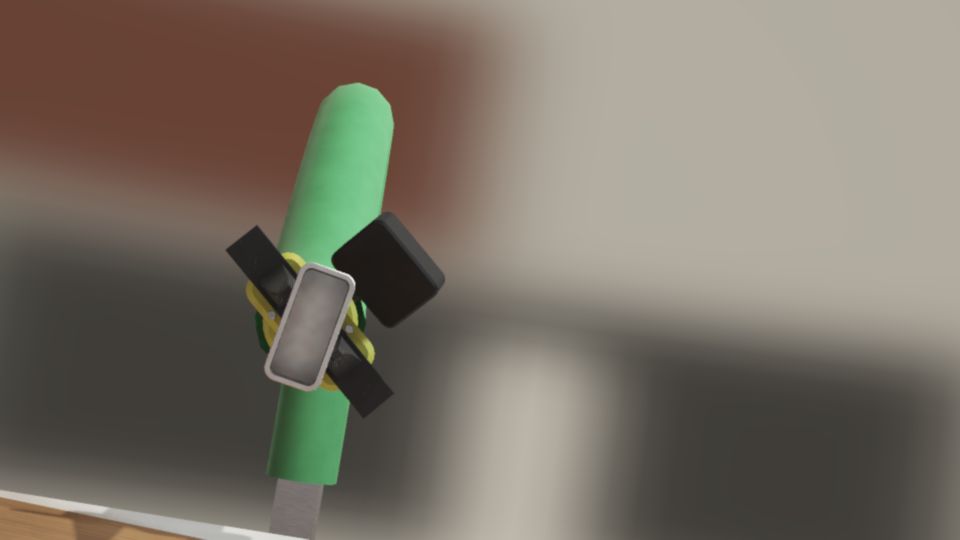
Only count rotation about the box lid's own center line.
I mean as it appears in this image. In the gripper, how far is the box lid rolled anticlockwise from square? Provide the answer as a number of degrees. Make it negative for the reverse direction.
31.1

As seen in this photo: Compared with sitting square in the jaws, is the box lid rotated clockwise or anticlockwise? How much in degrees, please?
31.1° anticlockwise

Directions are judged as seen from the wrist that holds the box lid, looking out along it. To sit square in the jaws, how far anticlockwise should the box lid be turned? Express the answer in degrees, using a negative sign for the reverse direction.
31.1

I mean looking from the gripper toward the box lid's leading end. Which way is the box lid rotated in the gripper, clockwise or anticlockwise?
clockwise
